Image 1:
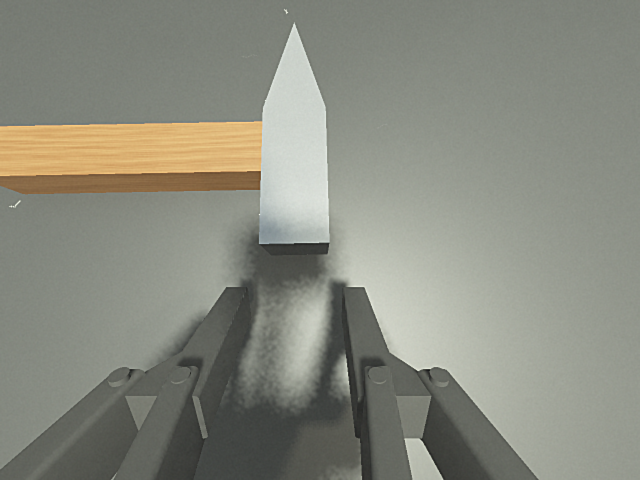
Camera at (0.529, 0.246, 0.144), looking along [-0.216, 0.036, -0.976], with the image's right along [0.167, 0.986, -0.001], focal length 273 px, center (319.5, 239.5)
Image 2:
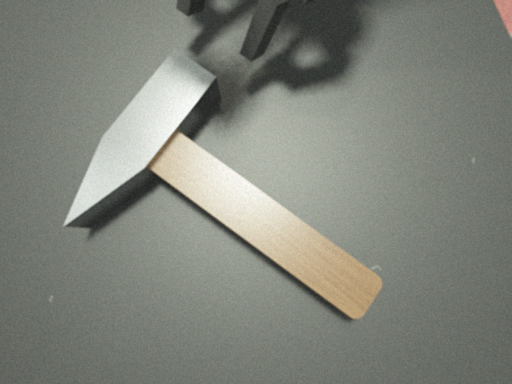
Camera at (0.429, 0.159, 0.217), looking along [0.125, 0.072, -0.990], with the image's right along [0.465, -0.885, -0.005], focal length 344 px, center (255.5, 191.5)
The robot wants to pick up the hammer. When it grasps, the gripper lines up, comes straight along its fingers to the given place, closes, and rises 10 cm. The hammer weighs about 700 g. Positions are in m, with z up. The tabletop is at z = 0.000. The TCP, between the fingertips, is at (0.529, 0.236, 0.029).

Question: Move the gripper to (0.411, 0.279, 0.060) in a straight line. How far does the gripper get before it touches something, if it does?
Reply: All the way
